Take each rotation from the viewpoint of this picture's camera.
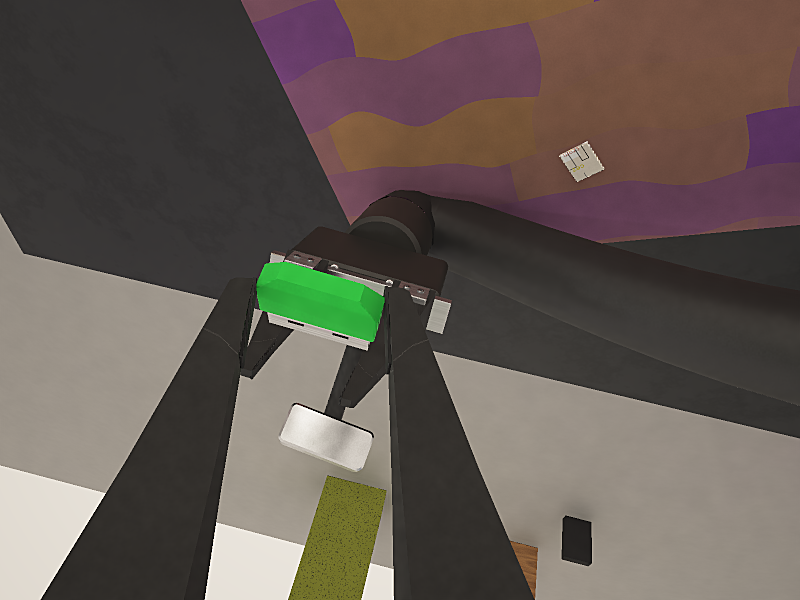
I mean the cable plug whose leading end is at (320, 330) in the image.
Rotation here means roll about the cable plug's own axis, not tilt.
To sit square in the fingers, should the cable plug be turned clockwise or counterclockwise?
counterclockwise
